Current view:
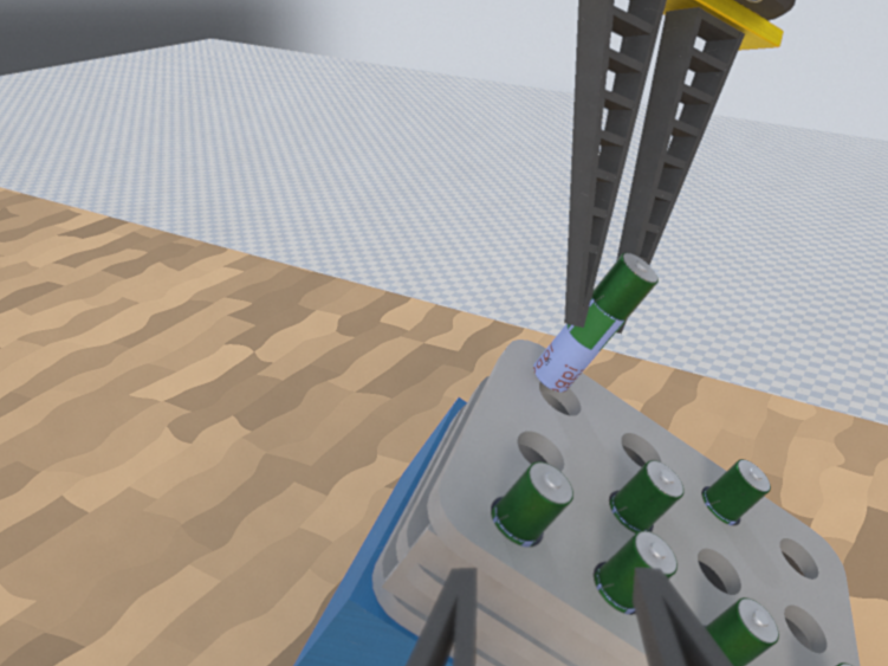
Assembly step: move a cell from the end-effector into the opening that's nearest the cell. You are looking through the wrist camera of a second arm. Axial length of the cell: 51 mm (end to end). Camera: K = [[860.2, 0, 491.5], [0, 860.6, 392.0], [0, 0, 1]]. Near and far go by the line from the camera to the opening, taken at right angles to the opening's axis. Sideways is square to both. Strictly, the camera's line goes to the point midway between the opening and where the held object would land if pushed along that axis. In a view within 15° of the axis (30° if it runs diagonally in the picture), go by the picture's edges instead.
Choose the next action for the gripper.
Shift the cell 6.7 mm right and 5.7 mm towards the camera. Then push it straight in.
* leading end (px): [550, 377]
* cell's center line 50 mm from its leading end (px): [640, 267]
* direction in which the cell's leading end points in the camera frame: [-0.52, 0.67, 0.53]
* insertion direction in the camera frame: [-0.51, 0.67, 0.54]
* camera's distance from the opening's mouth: 28.8 cm
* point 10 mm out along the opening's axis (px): [577, 376]
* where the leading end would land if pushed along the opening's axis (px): [550, 377]
